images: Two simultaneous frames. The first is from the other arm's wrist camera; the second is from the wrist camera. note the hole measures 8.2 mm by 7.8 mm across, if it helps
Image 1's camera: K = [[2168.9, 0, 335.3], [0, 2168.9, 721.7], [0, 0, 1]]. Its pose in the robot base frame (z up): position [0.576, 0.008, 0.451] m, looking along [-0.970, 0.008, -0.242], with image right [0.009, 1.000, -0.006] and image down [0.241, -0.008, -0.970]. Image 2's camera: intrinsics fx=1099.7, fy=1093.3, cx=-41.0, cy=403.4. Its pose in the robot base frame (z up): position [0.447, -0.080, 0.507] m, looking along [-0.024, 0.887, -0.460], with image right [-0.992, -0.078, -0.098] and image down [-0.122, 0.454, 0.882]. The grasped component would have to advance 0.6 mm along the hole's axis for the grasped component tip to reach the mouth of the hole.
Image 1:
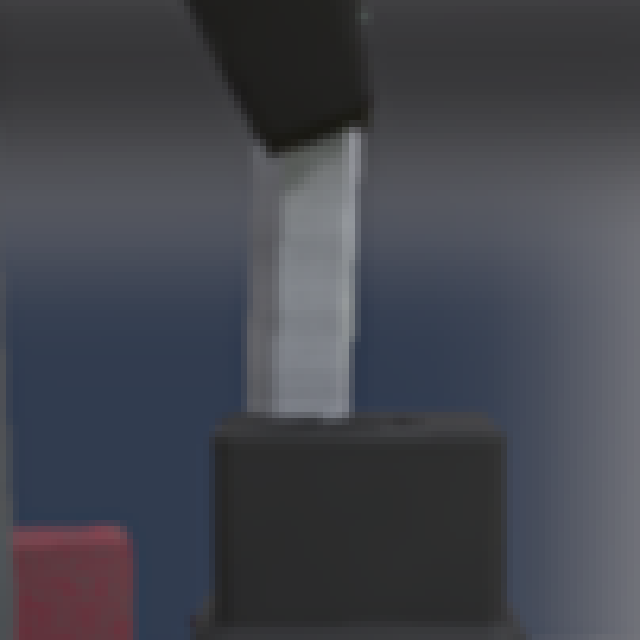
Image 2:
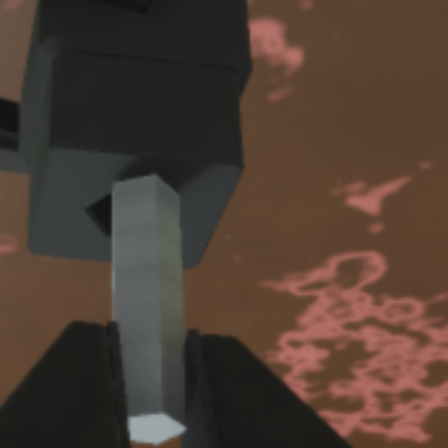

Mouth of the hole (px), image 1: [357, 422]
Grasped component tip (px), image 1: [299, 413]
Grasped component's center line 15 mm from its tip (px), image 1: [307, 184]
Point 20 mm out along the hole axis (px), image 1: [356, 113]
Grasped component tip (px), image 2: [142, 195]
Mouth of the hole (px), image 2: [128, 213]
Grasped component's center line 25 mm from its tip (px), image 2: [147, 420]
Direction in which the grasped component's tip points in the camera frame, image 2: [0.05, -0.91, 0.42]
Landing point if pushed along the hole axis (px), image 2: [142, 190]
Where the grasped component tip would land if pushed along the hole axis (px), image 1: [299, 421]

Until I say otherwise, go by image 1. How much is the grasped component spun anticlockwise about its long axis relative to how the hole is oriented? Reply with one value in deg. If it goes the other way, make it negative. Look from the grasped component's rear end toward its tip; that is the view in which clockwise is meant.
-26

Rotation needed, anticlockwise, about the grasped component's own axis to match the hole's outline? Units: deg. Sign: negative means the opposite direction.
26

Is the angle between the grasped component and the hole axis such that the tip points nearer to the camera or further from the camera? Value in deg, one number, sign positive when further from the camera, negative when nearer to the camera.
-1

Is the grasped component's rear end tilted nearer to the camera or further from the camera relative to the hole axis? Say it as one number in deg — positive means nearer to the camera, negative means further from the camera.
-1

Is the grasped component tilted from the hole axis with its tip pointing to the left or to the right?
Left

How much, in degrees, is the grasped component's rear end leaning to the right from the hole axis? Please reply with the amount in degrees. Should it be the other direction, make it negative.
3

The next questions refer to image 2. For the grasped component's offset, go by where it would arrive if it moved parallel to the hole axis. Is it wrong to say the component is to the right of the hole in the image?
No

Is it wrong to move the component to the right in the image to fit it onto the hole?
Yes

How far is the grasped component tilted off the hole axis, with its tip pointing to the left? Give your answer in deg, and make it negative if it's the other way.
0

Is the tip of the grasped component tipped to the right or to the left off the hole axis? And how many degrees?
0°

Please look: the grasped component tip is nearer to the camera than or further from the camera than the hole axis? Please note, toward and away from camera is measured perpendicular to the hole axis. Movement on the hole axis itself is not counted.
Nearer

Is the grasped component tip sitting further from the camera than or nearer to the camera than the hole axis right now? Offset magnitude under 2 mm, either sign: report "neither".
Nearer
